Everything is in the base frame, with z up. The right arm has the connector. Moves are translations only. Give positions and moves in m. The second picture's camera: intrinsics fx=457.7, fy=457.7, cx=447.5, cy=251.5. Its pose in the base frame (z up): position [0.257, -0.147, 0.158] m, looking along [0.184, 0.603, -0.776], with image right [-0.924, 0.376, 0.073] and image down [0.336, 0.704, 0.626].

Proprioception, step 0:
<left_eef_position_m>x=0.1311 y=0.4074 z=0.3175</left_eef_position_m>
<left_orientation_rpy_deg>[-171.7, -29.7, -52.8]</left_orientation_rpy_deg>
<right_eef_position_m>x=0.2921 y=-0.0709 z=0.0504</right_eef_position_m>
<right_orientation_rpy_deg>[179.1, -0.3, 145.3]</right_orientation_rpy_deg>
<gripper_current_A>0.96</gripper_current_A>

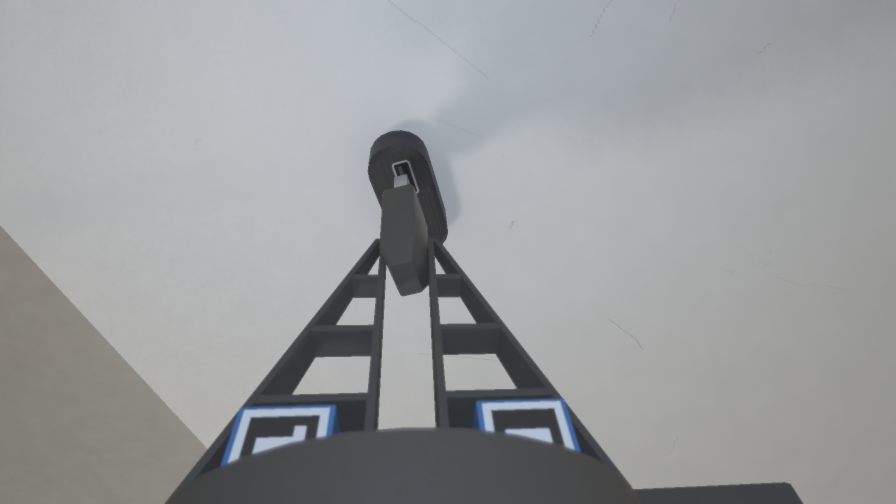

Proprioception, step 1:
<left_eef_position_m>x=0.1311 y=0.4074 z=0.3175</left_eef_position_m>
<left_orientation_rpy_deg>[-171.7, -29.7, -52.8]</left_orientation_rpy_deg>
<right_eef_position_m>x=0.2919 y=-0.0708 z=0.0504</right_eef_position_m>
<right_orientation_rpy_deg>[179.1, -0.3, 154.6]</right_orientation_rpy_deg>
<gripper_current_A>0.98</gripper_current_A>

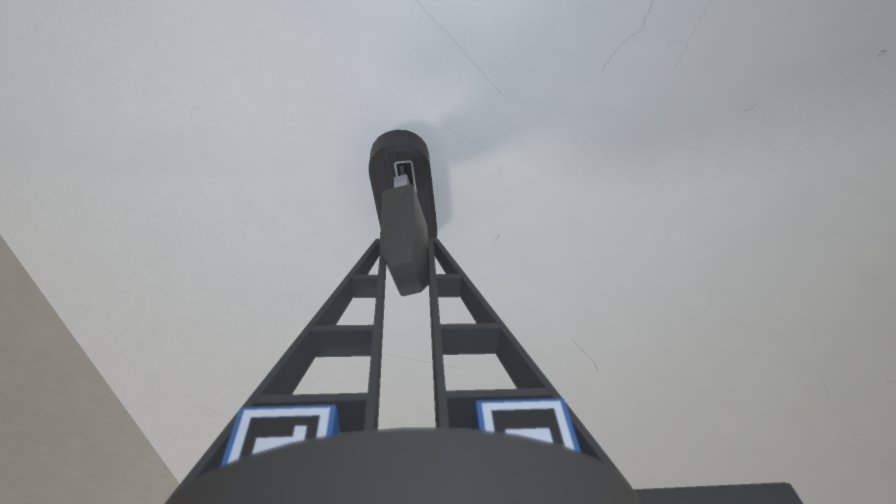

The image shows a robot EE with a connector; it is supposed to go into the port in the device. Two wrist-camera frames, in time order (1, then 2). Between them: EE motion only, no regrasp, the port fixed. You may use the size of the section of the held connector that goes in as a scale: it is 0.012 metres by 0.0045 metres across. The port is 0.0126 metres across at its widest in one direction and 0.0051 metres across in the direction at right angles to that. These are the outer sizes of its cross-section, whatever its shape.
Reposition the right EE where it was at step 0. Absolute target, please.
x=0.2921 y=-0.0709 z=0.0504
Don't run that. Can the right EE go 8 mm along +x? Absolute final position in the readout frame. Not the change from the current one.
x=0.2999 y=-0.0708 z=0.0504
